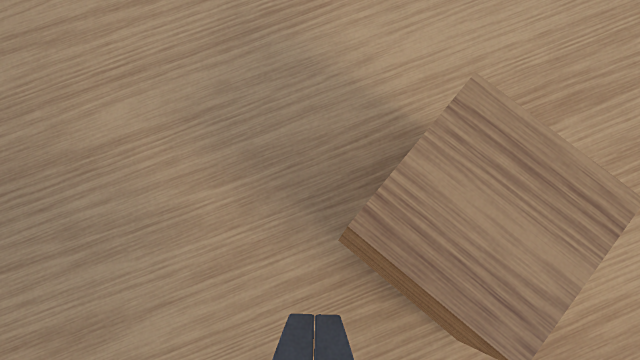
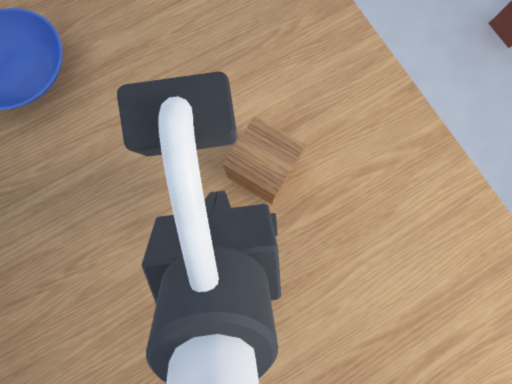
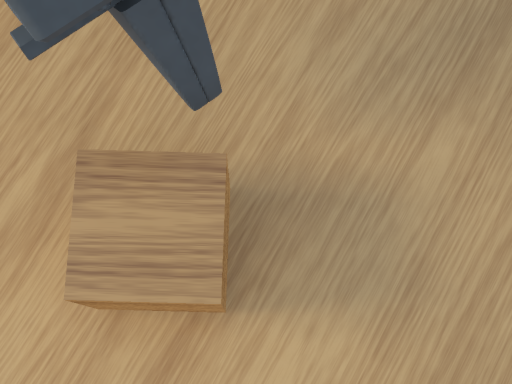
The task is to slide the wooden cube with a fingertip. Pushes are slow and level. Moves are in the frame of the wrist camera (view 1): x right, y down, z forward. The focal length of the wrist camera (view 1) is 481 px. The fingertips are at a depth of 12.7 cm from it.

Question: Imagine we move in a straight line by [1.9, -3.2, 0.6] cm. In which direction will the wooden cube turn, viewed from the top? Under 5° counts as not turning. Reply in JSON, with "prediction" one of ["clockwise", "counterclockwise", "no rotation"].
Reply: {"prediction": "clockwise"}

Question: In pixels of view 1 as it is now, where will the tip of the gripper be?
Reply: [381, 198]

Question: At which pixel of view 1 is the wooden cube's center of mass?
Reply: [465, 223]
